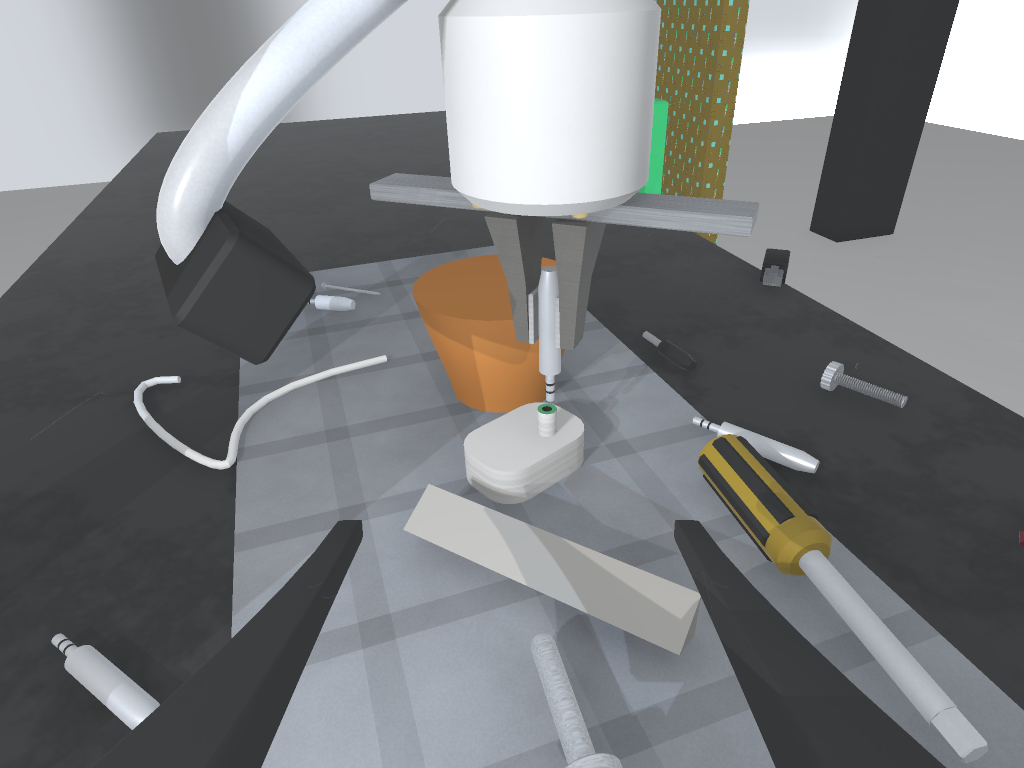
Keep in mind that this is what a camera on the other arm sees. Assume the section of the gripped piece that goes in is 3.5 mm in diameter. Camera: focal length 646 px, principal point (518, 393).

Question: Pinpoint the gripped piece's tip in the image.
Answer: (550, 400)
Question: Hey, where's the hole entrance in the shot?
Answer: (547, 408)
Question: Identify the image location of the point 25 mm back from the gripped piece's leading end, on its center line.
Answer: (550, 345)
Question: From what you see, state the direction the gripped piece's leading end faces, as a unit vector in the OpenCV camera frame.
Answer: [0.03, 0.85, 0.53]
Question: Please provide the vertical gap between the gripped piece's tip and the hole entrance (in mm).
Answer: 5.3
